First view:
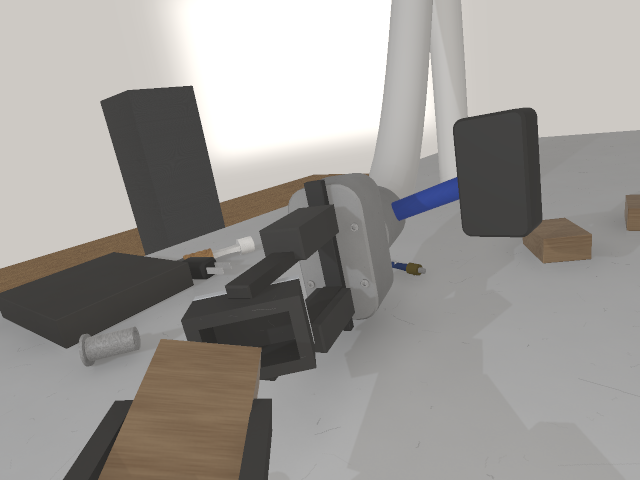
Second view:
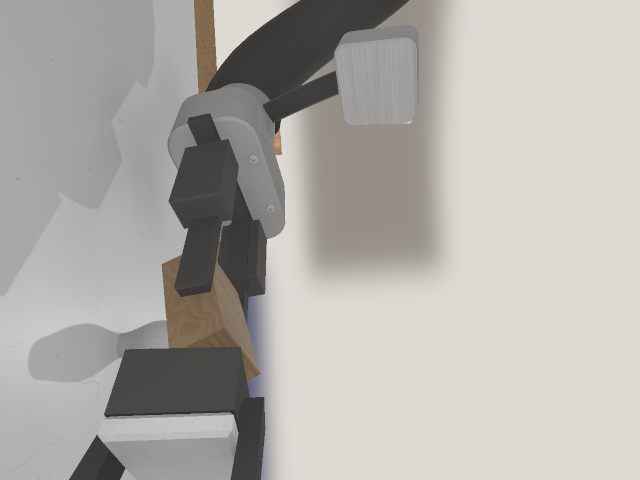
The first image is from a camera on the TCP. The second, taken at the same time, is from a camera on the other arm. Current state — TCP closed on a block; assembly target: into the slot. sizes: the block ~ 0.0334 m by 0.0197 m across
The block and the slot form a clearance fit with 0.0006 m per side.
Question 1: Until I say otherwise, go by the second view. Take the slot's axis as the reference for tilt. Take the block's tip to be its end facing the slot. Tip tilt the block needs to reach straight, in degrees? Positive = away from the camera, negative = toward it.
+11°
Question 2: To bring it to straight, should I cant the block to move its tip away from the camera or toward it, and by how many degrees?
Tip away from the camera, 11°
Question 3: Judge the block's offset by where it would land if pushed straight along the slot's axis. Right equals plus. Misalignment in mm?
5.9 mm
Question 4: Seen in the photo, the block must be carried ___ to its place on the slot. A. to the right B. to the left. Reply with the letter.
B
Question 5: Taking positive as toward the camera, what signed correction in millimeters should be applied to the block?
+10.1 mm
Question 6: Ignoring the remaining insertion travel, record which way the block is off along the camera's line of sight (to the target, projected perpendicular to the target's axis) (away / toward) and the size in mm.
Away, 10.1 mm
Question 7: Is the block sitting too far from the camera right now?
Yes
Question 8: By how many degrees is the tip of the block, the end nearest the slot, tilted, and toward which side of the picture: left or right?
15° to the right
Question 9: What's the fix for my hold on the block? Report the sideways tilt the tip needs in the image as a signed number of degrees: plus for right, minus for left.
-15°
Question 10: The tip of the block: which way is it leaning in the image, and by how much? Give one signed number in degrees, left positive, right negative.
-15°
